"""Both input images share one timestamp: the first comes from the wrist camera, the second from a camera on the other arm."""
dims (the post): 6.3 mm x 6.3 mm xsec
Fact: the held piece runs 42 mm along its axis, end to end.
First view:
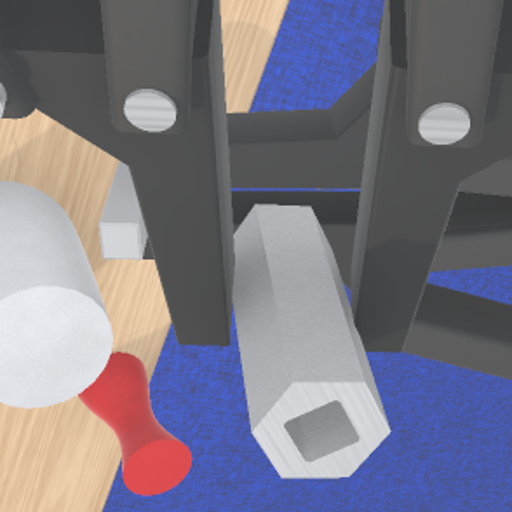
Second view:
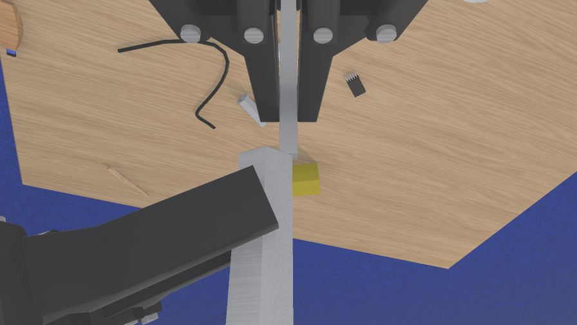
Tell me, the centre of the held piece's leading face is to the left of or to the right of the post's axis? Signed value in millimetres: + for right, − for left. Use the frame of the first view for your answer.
23
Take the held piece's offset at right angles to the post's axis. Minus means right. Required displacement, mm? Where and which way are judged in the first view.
23 mm
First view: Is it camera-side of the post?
Yes.
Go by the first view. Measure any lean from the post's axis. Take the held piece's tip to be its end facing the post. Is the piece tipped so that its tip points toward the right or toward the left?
Its tip points toward the left.
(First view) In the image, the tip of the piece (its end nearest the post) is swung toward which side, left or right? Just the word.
left
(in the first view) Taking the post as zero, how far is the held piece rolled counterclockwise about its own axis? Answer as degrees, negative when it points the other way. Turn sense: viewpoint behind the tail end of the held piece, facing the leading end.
26
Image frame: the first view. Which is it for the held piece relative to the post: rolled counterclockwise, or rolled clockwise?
counterclockwise
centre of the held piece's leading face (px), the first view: [278, 247]
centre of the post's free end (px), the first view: [120, 242]
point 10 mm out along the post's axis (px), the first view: [111, 275]
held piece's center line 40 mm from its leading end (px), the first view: [319, 420]
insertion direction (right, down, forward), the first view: [-0.03, -0.64, 0.77]
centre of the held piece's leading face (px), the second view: [265, 160]
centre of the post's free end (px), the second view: [288, 156]
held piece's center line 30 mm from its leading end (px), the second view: [261, 277]
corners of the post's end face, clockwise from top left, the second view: [280, 153], [296, 153], [296, 159], [280, 159]
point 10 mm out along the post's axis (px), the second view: [288, 184]
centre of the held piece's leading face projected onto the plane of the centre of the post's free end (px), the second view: [266, 122]
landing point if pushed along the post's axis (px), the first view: [279, 211]
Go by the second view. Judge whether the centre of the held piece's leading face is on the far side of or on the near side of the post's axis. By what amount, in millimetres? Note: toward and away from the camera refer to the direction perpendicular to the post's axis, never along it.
near side, 24 mm
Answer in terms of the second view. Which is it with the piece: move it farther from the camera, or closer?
Move it farther from the camera, 24 mm.
